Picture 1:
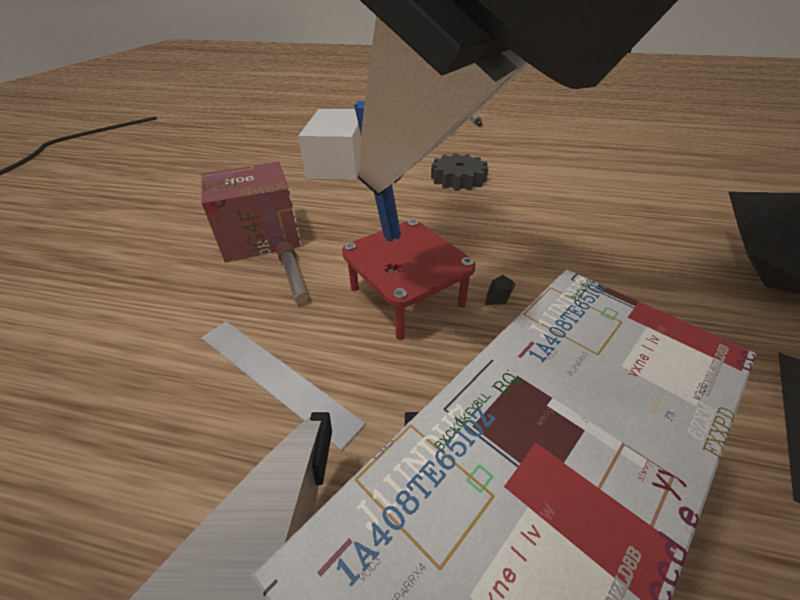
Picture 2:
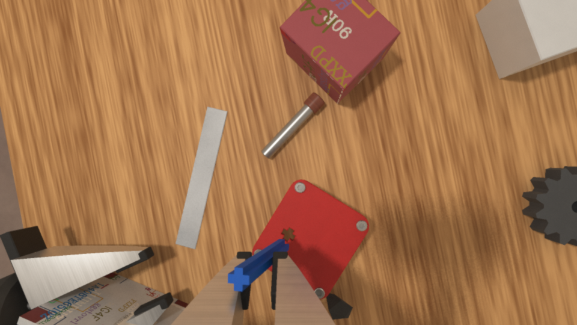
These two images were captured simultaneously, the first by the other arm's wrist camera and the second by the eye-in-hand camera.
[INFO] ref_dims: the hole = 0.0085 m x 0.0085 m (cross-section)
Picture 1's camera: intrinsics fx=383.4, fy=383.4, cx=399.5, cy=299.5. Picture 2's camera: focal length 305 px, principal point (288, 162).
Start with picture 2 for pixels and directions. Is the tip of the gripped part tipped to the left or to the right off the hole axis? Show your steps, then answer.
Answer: Tip at (281, 246)
50 mm back along its center line: (250, 270)
If it were straight, that would be at (268, 282)
The difference has a component of 18.1 px to the left
At about 2.53 px/mm, that's 18.1 / 2.53 = 7.2 mm
Its rear end leans asin(7.2 / 50) = 8° that way, so its tip points to the right
=> right

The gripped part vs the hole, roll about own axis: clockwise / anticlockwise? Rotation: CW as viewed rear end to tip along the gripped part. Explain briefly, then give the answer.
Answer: Across its tip, its midline runs from (281, 253) to (281, 239)
Matched to the hole, that would run from (278, 252) to (285, 240)
So it's rolled about 31° anticlockwise
=> anticlockwise

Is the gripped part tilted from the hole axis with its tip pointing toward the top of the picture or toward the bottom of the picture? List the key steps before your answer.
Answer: Tip at (281, 246)
50 mm back along its center line: (250, 270)
If it were straight, that would be at (268, 282)
The difference has a component of 11.1 px toward the top of the picture
At about 2.56 px/mm, that's 11.1 / 2.56 = 4.3 mm
Its rear end leans asin(4.3 / 50) = 5° that way, so its tip points toward the bottom of the picture
=> down

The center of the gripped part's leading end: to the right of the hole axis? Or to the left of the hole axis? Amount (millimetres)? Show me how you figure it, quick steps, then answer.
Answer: Tip at (281, 246), hole at (288, 235)
Gap along the axis ≈ 21.0 mm
Pushed straight in, it lands at (285, 236)
Its miss has a component of 2.8 px to the left
Scale that way ≈ 1.61 px/mm
Offset = 2.8 / 1.61 = 1.7 mm
=> left, 1.7 mm

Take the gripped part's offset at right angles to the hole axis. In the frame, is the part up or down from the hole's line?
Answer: It's down from the line in the frame.

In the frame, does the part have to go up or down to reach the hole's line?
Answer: It has to go up in the frame.
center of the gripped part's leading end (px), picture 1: (392, 236)
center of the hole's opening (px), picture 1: (392, 268)
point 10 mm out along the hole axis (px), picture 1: (392, 252)
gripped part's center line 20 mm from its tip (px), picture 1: (385, 201)
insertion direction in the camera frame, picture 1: [0.01, 0.74, 0.67]
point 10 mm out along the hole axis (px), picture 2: (286, 239)
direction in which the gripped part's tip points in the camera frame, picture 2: [0.23, 0.08, 0.97]
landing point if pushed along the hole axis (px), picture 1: (393, 270)

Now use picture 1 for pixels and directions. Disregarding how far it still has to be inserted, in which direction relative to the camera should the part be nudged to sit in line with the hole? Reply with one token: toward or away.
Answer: away

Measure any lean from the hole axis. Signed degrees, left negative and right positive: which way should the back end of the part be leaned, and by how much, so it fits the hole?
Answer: +8°

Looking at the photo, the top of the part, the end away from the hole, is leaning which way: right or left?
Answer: left

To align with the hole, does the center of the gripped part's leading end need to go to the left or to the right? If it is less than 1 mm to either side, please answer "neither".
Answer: neither
